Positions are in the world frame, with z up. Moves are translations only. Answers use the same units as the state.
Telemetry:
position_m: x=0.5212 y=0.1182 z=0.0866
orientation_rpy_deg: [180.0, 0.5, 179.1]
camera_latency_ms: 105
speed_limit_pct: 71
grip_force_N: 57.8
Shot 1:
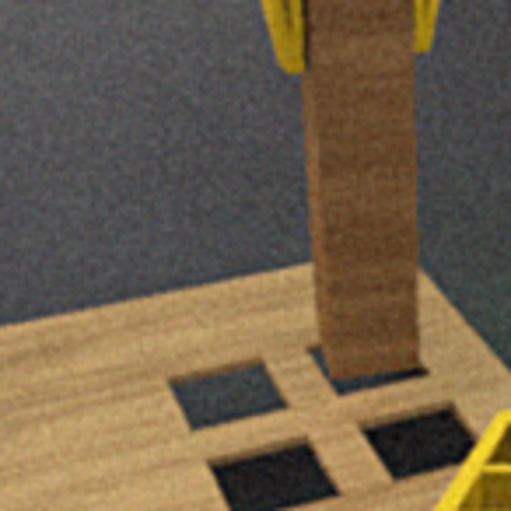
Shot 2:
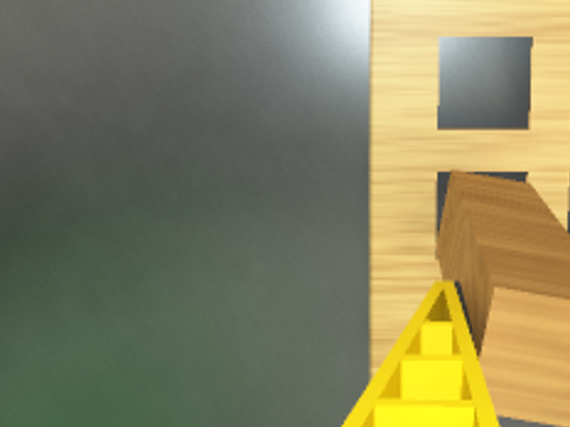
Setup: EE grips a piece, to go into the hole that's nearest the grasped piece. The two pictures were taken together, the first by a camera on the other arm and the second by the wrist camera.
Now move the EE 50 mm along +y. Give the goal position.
x=0.5212 y=0.1682 z=0.0866
